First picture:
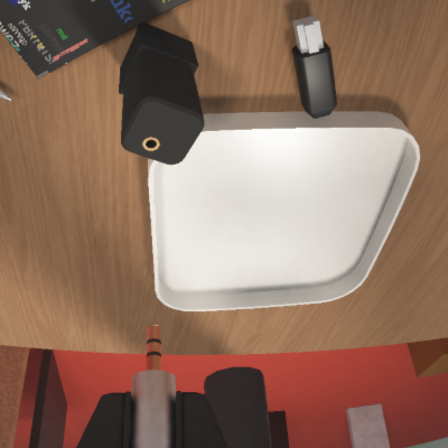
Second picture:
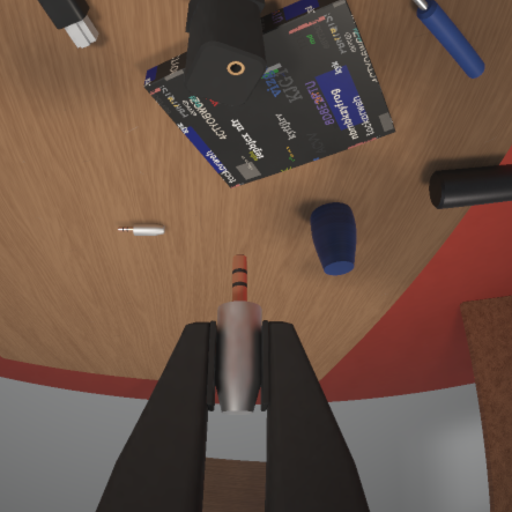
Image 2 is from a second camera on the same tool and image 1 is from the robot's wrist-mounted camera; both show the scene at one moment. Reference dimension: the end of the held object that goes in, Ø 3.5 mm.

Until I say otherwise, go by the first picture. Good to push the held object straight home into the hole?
Yes. It's lined up and straight, so slide it straight in.
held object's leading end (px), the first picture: [153, 327]
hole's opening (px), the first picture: [151, 144]
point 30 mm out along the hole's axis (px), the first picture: [152, 201]
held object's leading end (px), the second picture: [239, 256]
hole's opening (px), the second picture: [235, 68]
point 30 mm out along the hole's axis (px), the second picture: [237, 127]
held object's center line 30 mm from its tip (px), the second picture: [238, 376]
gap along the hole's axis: 74.4 mm
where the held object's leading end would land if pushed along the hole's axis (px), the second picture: [236, 67]
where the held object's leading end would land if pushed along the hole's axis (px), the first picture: [150, 144]
